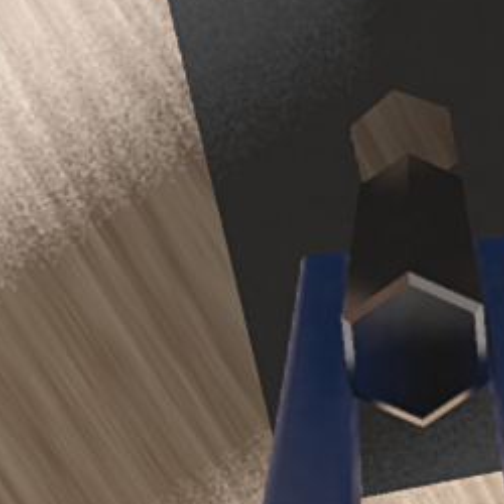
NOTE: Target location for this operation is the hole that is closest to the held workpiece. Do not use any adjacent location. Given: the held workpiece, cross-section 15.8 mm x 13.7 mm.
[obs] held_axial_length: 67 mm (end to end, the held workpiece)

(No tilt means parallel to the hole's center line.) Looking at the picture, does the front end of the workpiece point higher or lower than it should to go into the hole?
lower
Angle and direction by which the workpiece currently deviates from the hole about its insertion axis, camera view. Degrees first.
6° clockwise
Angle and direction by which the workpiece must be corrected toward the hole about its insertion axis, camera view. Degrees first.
6° counterclockwise
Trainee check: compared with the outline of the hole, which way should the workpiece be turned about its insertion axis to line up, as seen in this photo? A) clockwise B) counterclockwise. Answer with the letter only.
B
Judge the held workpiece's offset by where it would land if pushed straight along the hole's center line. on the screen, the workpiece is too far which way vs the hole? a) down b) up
a
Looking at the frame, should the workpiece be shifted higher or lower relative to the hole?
Higher
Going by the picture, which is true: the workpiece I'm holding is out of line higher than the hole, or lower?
lower
